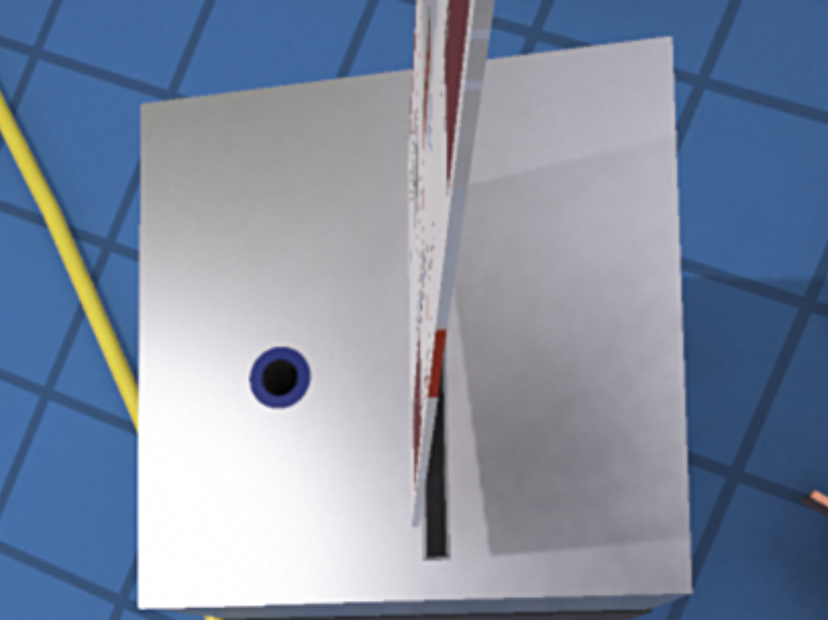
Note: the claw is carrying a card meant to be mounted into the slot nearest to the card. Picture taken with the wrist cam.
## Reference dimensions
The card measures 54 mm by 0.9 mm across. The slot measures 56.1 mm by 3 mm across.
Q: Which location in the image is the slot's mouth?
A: (432, 367)
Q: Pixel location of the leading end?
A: (413, 336)
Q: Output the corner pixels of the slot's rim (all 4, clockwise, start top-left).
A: (419, 183), (439, 181), (446, 556), (426, 557)
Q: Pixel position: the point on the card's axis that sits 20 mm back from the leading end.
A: (420, 239)
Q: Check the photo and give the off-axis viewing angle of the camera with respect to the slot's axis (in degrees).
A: 20
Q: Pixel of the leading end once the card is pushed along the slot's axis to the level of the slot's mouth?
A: (422, 365)
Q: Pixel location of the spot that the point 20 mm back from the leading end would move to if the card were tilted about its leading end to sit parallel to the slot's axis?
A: (391, 269)
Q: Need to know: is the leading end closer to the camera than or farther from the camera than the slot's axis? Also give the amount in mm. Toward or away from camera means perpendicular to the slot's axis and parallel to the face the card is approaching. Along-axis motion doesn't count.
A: 1 mm farther
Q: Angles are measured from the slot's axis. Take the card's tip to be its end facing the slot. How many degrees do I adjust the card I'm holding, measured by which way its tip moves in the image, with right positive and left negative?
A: 12°
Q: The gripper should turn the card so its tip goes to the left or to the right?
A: So the tip goes to the right.
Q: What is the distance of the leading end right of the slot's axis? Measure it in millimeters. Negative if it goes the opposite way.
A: -1
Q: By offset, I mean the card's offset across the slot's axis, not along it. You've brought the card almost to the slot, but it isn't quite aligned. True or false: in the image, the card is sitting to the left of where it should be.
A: True
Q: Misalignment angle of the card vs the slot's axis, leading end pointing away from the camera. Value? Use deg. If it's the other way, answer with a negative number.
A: -7
